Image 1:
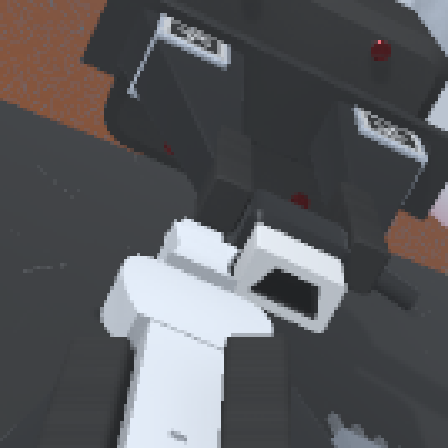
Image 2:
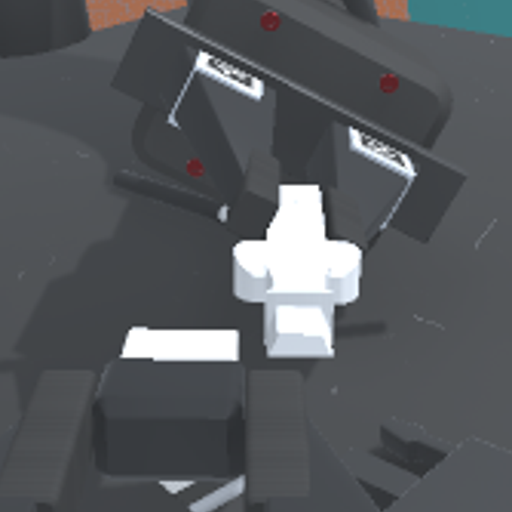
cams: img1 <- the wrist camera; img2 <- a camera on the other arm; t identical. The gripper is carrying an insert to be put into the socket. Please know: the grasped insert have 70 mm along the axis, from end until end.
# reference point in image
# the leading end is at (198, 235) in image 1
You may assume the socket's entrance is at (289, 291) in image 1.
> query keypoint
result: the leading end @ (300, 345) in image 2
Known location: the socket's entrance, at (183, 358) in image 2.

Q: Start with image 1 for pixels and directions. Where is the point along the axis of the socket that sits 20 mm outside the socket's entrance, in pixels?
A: (293, 353)
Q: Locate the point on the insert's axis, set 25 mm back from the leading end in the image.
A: (189, 308)
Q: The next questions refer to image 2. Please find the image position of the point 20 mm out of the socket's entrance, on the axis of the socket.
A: (194, 302)
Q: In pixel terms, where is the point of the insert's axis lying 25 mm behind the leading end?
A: (297, 278)
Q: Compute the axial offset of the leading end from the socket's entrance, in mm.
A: 0.1 mm
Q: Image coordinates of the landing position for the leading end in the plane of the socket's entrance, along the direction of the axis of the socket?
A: (300, 345)
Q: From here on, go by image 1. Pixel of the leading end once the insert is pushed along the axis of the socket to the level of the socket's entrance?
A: (198, 235)
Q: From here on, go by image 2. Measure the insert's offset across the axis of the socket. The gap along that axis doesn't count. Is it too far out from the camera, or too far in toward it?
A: Too far in toward the camera, 3.3 mm.
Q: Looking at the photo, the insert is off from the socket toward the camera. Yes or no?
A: Yes
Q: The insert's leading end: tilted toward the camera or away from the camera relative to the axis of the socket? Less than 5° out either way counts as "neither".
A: neither
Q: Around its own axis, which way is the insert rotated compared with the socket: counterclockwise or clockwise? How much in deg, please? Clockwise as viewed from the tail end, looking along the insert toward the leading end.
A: Counterclockwise, 0.6°
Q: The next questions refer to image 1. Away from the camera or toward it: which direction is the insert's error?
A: Toward the camera.
